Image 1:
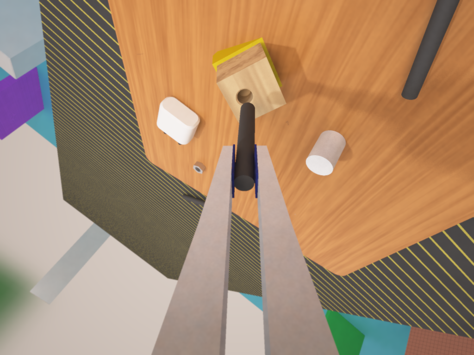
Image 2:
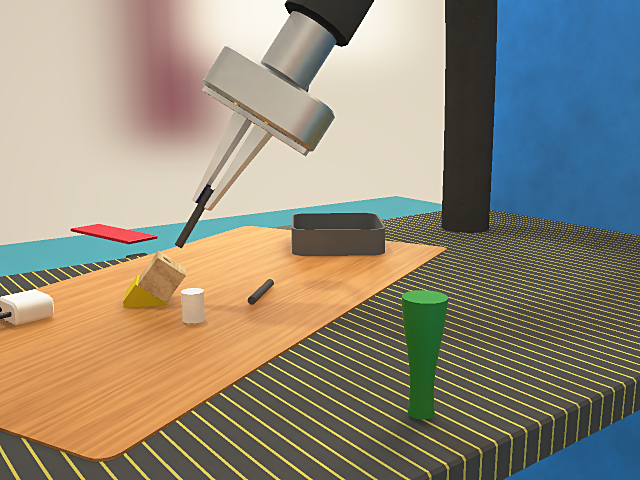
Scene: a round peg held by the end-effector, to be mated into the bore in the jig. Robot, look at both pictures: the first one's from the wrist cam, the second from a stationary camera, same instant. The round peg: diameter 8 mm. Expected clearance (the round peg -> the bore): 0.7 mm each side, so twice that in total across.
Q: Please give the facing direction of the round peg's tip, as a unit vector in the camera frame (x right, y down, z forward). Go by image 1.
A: [0.05, -0.63, 0.77]

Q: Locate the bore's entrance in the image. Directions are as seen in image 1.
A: (245, 97)

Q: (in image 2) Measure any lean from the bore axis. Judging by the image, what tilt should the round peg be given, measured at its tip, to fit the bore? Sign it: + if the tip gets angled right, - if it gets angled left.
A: -6°

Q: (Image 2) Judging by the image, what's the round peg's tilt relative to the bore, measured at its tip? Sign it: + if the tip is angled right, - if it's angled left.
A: 6°

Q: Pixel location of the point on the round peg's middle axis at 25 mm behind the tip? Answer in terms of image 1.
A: (246, 132)

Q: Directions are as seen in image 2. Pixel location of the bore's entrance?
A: (167, 260)

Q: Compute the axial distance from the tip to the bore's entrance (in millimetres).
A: 16.7

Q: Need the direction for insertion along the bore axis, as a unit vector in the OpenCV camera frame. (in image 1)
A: [-0.05, -0.61, 0.79]

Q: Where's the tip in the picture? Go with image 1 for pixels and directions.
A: (247, 109)

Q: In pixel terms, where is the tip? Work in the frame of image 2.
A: (178, 246)

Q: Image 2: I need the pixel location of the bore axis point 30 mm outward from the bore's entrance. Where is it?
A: (186, 234)

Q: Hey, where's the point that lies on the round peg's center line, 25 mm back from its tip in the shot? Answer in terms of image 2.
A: (191, 223)

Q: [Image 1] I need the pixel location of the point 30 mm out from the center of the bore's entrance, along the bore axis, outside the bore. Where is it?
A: (249, 120)

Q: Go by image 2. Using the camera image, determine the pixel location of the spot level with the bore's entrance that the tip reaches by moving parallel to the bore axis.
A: (168, 260)

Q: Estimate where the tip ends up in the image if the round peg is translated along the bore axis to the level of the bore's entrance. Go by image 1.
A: (245, 97)
